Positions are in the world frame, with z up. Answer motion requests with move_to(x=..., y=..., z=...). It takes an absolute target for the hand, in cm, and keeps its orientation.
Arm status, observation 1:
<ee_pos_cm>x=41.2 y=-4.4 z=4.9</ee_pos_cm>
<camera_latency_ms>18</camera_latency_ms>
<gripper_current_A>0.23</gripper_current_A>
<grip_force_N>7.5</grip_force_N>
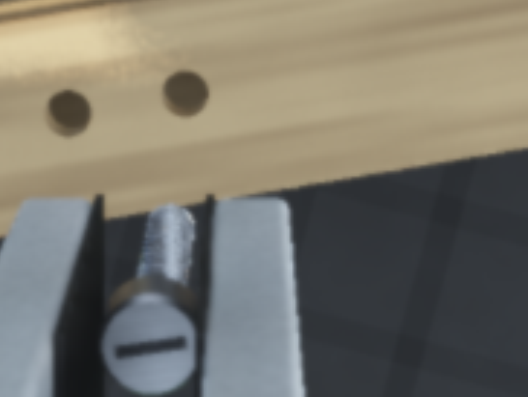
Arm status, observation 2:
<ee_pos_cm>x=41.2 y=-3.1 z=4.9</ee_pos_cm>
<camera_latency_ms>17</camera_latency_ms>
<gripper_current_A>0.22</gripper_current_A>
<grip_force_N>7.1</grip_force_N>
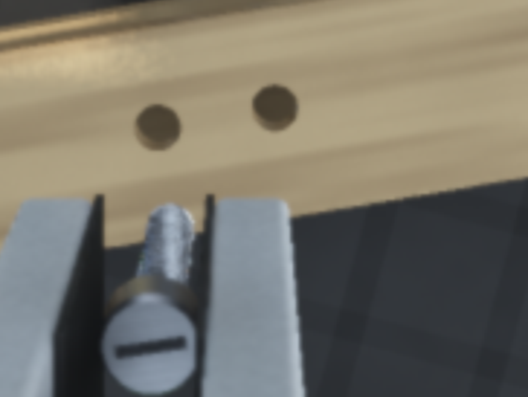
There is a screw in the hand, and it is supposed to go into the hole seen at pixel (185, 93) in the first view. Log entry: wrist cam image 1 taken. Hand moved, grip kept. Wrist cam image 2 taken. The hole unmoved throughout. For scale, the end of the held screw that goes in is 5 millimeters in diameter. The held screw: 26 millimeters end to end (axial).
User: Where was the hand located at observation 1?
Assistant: x=41.2 y=-4.4 z=4.9

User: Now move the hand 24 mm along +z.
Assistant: move_to(x=41.2, y=-3.1, z=7.3)
